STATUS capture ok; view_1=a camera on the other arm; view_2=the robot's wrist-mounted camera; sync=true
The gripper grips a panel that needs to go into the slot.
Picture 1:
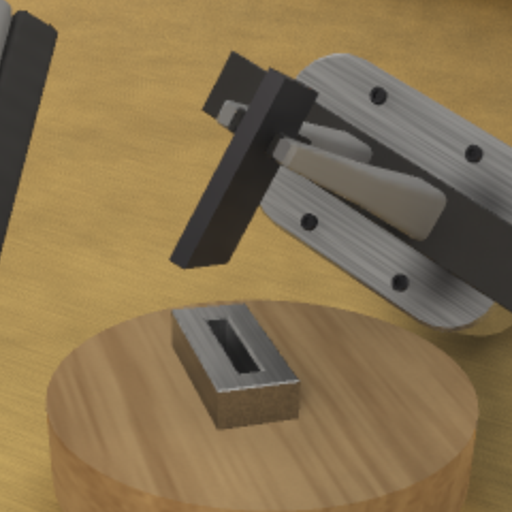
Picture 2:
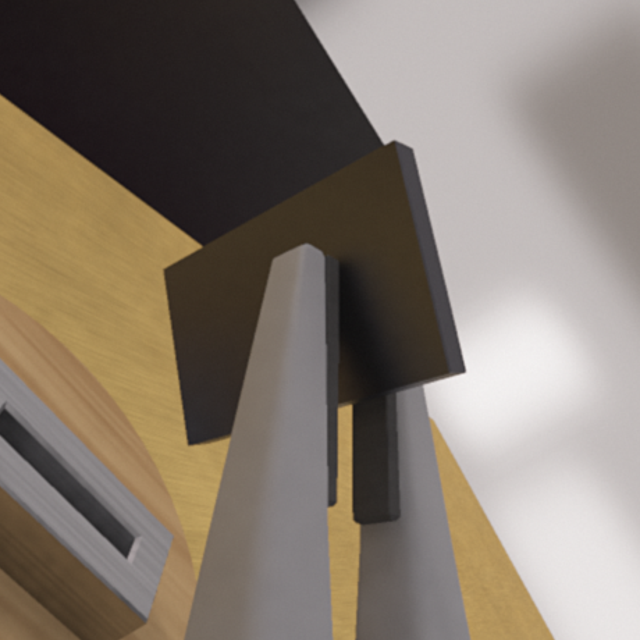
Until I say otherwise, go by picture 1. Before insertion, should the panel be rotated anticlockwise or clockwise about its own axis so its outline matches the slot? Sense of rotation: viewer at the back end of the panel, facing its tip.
anticlockwise
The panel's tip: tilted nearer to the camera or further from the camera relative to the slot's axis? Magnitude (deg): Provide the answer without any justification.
10 deg nearer
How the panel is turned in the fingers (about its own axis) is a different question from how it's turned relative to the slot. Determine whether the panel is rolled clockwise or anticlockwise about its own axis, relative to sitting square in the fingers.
anticlockwise
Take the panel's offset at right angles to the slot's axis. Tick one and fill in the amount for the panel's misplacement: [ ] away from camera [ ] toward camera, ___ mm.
Toward camera, 6.6 mm
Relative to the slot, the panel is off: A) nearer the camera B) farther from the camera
A
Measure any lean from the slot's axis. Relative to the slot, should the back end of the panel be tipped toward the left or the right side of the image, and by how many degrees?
Toward the left side, 26 degrees
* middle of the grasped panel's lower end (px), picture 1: x=199, y=262
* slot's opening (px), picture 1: x=232, y=343
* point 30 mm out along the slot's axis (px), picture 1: x=234, y=227
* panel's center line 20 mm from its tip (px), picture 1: x=240, y=184
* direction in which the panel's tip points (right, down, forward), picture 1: [-0.51, 0.84, 0.19]
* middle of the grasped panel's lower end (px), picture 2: x=184, y=355
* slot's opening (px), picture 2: x=70, y=483
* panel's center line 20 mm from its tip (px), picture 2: x=273, y=318
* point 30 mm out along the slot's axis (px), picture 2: x=225, y=380
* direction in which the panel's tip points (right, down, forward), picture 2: [-0.75, 0.29, 0.59]
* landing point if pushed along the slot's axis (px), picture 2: x=71, y=432
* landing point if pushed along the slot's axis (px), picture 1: x=200, y=355
